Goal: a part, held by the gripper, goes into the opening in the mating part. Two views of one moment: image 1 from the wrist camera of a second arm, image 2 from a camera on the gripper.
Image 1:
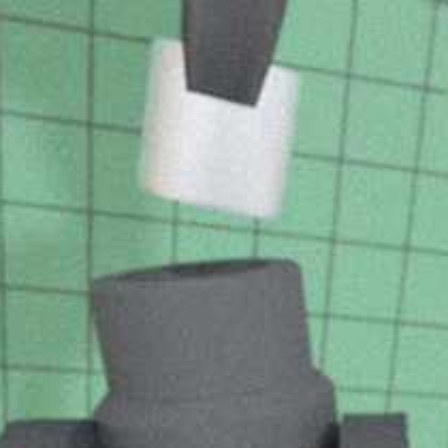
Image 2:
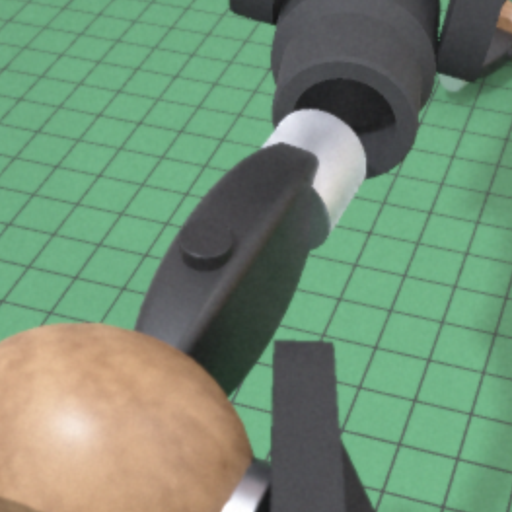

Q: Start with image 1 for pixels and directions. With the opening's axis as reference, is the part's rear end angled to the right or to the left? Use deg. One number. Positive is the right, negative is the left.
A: 17
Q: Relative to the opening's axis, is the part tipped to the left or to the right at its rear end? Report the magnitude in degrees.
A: 17° right
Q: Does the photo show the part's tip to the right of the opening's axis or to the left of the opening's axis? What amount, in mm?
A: 1.8 mm right
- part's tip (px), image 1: (209, 202)
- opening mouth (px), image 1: (195, 270)
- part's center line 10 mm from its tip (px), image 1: (228, 61)
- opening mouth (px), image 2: (344, 124)
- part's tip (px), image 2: (322, 152)
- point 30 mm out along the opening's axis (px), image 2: (310, 333)
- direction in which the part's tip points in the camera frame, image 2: [0.38, -0.75, 0.54]
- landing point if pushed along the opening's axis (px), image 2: (327, 122)
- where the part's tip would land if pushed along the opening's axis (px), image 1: (219, 268)
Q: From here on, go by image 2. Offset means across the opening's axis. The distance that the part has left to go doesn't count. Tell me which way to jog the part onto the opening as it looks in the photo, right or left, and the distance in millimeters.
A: Right, 1.8 millimeters
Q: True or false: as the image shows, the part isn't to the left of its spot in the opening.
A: False
